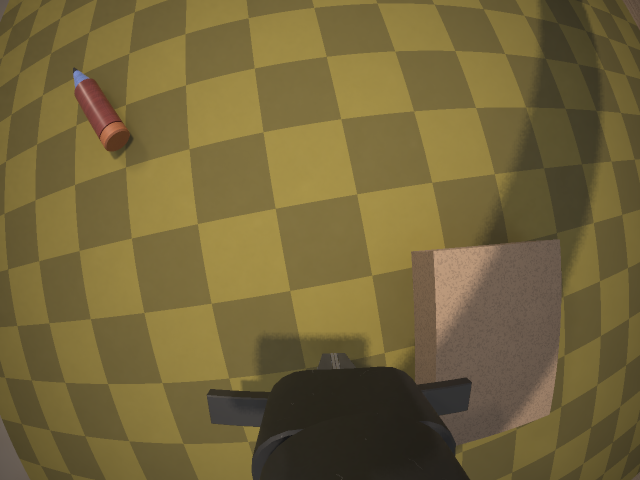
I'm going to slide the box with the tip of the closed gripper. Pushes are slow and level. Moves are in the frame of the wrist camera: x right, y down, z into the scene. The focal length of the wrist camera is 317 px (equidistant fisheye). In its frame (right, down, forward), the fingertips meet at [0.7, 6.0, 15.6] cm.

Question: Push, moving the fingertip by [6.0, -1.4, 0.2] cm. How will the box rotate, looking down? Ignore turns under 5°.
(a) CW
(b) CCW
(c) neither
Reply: a
